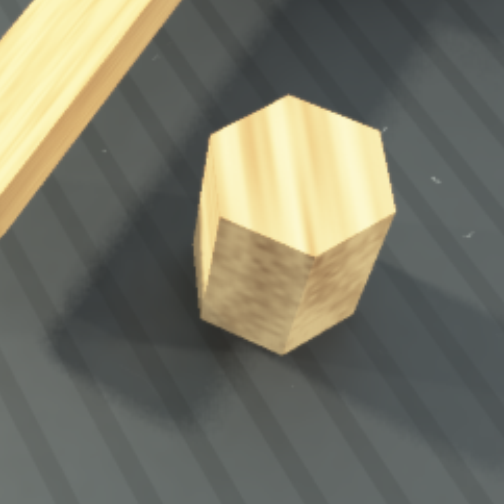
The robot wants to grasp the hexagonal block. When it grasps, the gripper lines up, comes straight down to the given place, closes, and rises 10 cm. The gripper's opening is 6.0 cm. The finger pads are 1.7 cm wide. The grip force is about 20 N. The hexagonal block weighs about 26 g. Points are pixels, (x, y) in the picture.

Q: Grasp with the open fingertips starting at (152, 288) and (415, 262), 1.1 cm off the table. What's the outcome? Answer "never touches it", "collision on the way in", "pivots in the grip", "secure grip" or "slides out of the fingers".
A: secure grip
